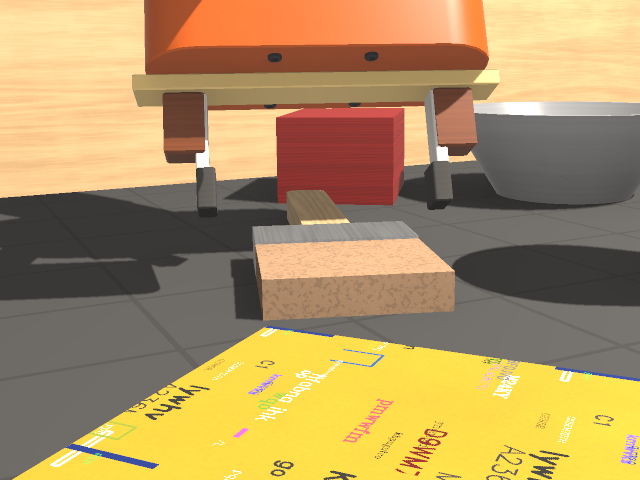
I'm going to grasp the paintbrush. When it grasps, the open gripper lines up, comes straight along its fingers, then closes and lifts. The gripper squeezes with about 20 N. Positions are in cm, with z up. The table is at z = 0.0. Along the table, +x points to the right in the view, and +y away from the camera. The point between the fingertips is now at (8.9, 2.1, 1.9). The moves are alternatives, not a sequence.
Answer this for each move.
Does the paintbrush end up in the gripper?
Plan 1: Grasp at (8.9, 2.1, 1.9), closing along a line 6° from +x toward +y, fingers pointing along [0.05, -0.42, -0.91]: No
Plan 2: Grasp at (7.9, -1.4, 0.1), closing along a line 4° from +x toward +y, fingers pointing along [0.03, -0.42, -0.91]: No
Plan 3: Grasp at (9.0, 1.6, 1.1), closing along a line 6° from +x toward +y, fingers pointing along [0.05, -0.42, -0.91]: Yes
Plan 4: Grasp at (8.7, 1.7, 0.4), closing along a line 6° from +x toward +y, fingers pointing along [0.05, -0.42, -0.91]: Yes
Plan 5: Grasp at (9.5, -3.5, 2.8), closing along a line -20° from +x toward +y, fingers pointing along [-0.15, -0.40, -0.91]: No
